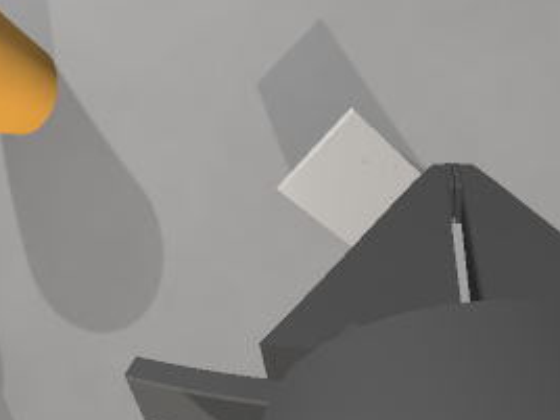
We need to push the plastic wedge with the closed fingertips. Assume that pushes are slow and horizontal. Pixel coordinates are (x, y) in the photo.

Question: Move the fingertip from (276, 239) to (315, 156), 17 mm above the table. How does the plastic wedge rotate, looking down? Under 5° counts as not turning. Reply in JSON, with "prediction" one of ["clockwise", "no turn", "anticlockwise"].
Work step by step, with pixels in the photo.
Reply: In the photo, it goes mostly up.
The center of mass is at (352, 180).
The push's line passes left of the center of mass.
Pushing up, left of the center of mass, turns it clockwise.
Answer: {"prediction": "clockwise"}
